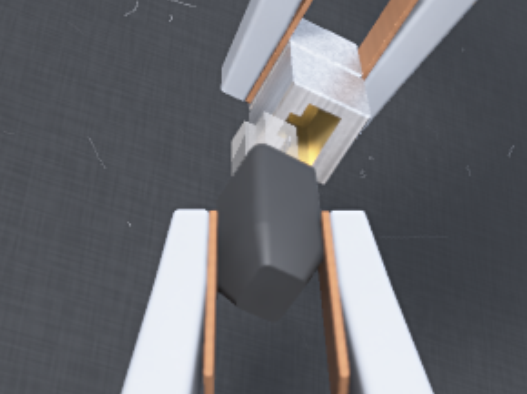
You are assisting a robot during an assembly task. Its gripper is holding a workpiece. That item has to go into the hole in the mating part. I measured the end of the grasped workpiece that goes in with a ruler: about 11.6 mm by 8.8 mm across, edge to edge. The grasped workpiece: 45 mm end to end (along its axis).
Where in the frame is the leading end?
(264, 142)
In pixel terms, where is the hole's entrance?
(309, 135)
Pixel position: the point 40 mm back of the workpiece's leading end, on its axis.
(269, 274)
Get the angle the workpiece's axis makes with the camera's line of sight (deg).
30°
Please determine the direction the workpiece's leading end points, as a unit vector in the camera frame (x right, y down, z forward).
[0.02, -0.60, 0.80]
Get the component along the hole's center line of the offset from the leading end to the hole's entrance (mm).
10.9 mm
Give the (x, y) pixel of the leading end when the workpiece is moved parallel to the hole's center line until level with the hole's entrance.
(263, 114)
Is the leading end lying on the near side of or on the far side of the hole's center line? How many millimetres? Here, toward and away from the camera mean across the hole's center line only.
near side, 5.6 mm
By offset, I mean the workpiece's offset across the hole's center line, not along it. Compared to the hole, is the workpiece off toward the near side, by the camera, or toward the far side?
Toward the near side, 5.6 mm.
